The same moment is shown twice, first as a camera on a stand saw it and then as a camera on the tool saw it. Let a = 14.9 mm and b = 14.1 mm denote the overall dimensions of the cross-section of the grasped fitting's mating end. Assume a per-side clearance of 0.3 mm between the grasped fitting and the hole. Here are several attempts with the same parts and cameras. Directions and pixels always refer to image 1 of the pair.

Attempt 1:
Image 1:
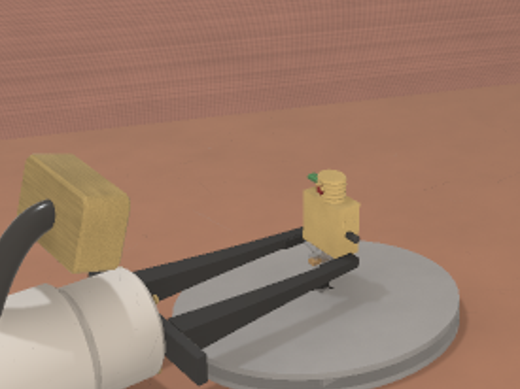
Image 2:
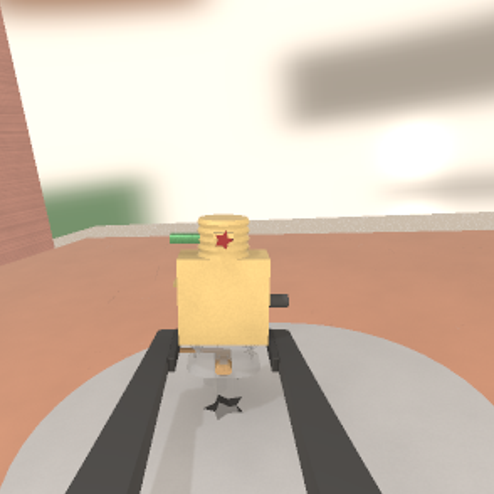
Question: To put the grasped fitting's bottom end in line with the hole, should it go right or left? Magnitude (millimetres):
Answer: 5.1 mm left
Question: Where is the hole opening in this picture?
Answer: x=321, y=287
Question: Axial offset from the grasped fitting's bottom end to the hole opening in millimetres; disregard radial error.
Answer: 5.3 mm

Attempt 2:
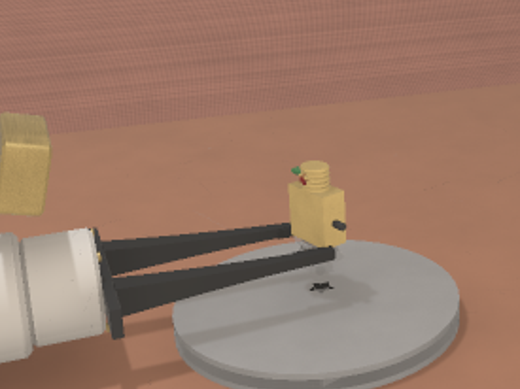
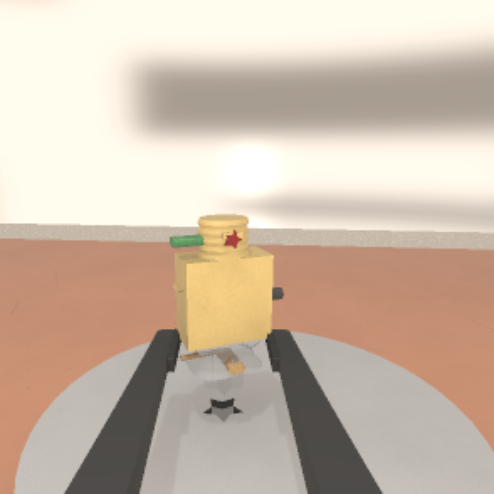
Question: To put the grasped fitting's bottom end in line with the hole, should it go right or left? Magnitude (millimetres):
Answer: 0.0 mm
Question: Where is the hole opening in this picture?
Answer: x=321, y=287
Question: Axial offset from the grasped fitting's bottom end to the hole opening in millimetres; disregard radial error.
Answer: 10.7 mm

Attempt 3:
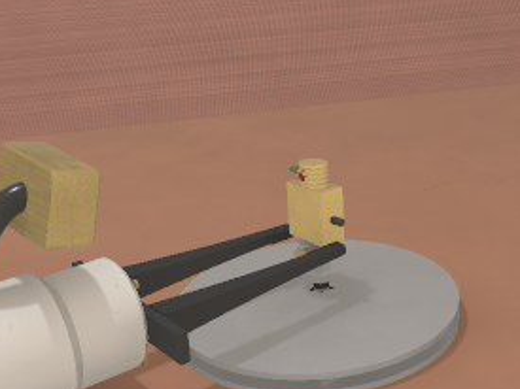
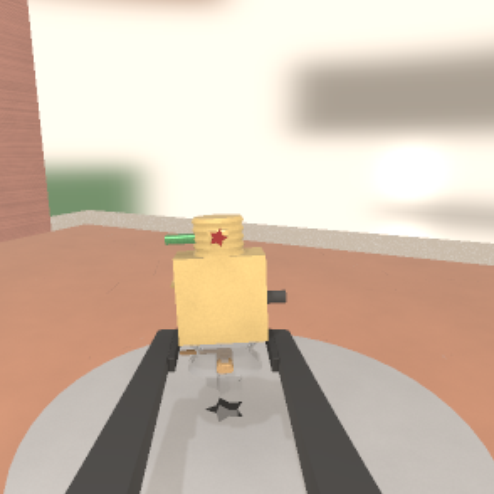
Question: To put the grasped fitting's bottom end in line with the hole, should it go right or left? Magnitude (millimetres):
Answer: 1.2 mm right
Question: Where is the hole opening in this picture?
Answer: x=321, y=287
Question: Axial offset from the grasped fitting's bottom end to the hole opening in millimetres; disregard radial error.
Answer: 11.6 mm

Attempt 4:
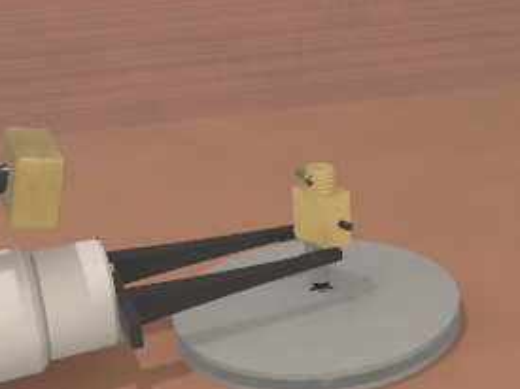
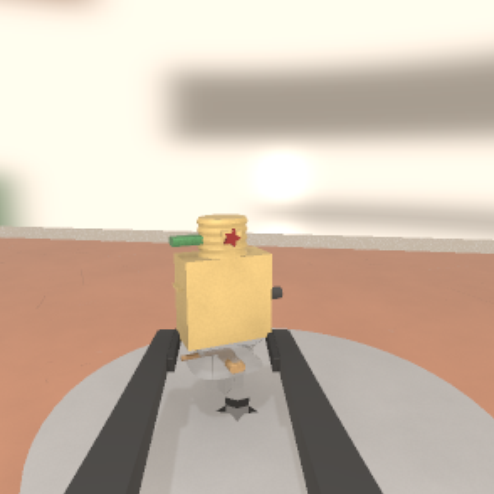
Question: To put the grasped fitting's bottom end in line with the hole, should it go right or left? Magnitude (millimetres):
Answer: 2.2 mm left
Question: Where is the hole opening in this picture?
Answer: x=321, y=287
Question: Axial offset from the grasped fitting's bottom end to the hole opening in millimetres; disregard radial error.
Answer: 7.0 mm

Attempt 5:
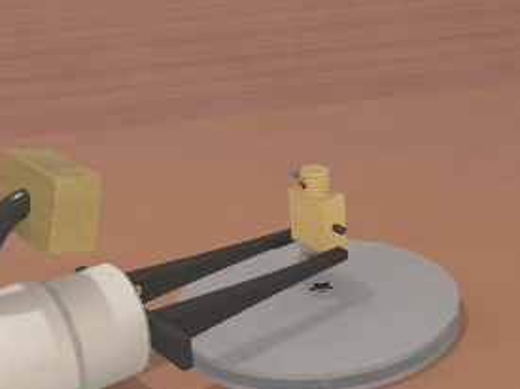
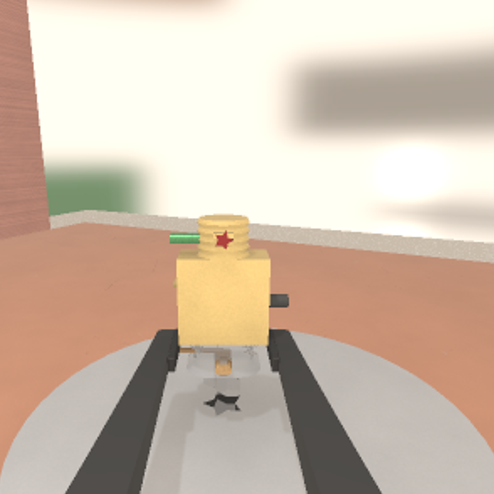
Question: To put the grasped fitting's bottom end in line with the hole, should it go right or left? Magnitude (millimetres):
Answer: 0.0 mm
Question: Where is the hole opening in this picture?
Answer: x=321, y=287
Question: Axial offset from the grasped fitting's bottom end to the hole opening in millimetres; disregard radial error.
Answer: 8.3 mm
